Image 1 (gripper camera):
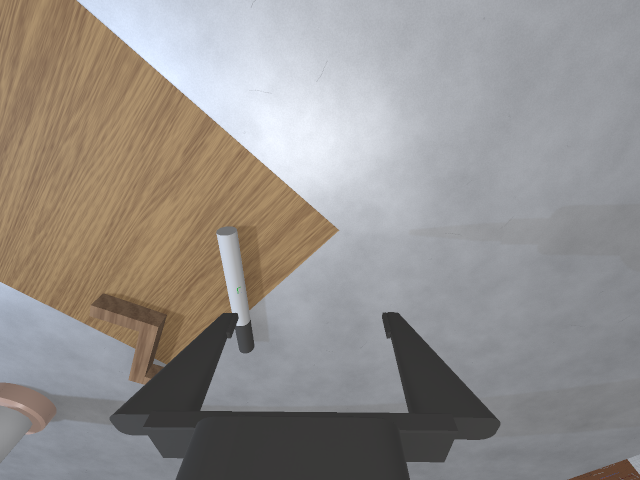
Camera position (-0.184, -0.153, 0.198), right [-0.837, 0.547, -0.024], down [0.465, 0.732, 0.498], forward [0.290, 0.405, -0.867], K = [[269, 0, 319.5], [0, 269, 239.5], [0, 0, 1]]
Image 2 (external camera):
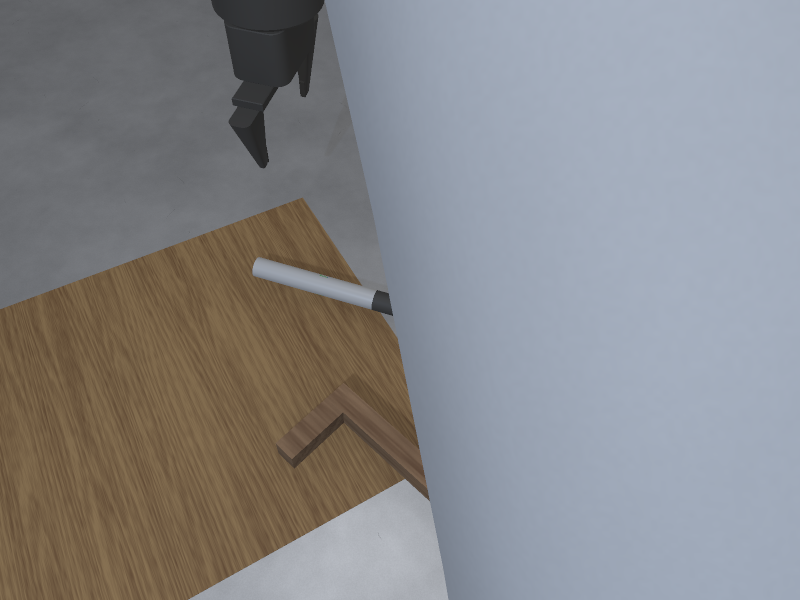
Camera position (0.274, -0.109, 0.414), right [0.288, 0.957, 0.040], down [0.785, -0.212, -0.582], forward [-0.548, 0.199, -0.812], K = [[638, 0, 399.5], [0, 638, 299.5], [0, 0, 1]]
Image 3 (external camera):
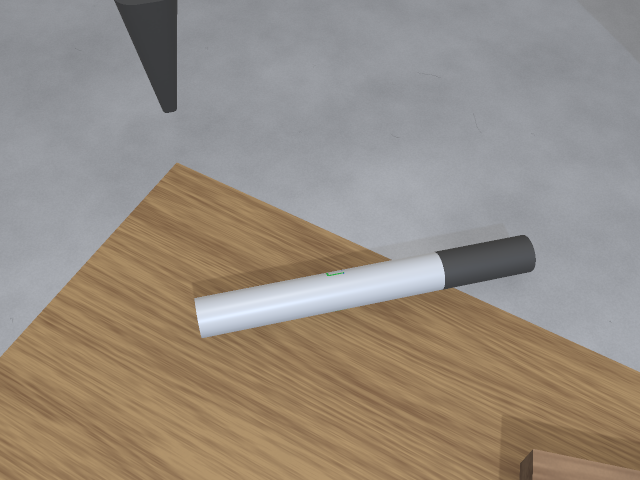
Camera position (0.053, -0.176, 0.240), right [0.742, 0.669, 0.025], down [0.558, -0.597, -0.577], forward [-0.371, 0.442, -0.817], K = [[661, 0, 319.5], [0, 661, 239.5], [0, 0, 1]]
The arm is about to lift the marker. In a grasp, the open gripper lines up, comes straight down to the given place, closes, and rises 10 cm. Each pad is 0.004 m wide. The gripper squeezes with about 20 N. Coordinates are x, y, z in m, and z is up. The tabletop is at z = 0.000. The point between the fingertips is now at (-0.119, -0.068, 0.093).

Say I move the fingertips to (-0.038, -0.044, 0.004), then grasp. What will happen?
It's held firmly, and lifts cleanly.
